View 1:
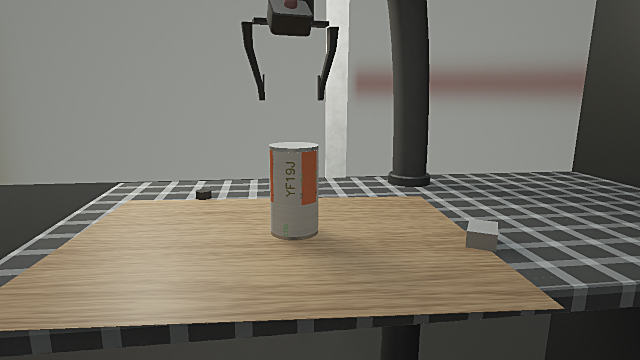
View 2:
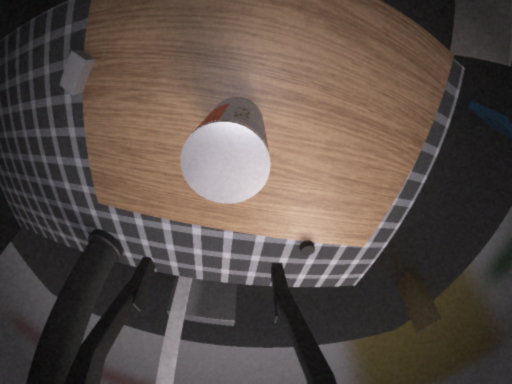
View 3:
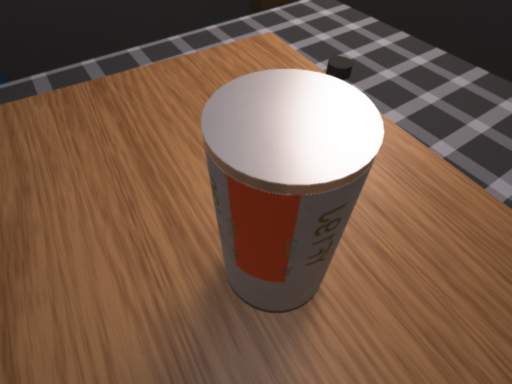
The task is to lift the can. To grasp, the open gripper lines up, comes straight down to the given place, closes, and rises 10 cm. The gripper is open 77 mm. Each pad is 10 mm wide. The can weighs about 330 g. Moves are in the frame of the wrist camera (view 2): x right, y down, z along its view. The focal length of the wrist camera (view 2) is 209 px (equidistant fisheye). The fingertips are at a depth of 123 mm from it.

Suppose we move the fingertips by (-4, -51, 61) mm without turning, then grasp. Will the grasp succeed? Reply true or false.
false

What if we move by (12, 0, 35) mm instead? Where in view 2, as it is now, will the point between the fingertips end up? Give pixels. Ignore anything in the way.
(233, 251)

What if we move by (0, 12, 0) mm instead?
(210, 283)
